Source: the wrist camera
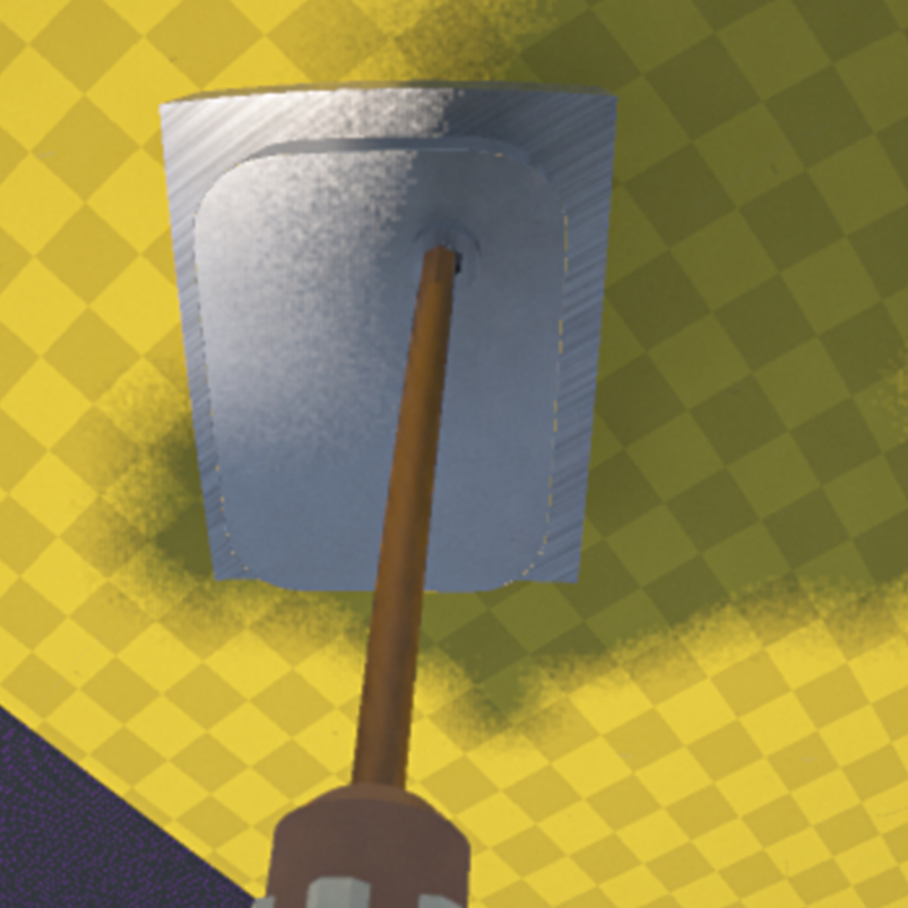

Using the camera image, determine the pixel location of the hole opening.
x=443, y=263

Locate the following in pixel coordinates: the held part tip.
x=440, y=258

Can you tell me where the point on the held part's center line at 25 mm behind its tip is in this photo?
x=426, y=366

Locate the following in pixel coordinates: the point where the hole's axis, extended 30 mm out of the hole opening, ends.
x=436, y=323

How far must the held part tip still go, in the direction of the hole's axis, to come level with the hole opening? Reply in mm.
Unclear when looking along the axis: roughly 0 to 16 mm. A look from the side would settle it.

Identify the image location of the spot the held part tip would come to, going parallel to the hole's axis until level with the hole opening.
x=440, y=253

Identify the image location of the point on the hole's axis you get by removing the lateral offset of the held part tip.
x=443, y=267

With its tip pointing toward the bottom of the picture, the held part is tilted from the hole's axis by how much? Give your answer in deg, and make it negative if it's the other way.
-18

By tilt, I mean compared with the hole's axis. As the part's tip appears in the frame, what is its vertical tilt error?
Tip tilted up

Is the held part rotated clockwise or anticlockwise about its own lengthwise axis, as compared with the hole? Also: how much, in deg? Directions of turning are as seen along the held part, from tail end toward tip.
1° anticlockwise

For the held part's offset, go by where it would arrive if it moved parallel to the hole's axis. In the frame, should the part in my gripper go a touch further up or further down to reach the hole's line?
down

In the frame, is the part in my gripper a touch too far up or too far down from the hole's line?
up

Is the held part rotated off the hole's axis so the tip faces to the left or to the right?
Right

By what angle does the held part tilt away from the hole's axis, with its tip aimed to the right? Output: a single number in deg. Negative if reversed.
2

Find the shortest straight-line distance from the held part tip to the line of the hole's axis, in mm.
1.4

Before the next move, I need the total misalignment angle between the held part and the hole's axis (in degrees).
18
